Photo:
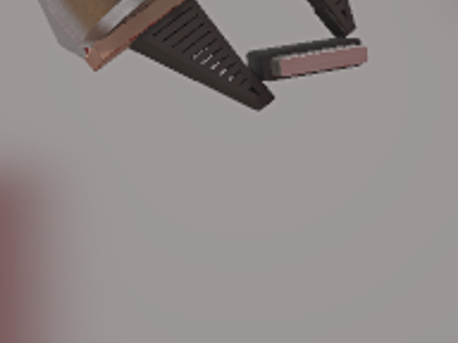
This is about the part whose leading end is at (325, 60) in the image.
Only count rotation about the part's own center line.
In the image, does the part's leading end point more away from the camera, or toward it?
toward
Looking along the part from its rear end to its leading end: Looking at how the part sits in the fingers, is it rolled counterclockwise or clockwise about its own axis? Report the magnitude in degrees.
26 degrees counterclockwise
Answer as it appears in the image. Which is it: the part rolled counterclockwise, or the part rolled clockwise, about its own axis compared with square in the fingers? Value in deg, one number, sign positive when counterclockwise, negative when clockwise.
-26
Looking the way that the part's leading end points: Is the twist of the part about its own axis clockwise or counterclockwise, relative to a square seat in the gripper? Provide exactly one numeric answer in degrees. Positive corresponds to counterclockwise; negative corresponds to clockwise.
+26
